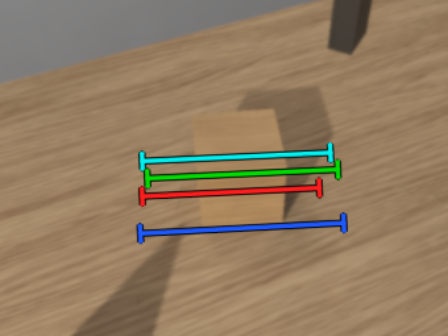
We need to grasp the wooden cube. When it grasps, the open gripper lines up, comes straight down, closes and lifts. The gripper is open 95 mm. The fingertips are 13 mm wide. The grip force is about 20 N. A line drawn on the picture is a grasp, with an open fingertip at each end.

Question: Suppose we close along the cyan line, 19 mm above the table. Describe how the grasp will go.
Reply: It's held firmly, and lifts cleanly.
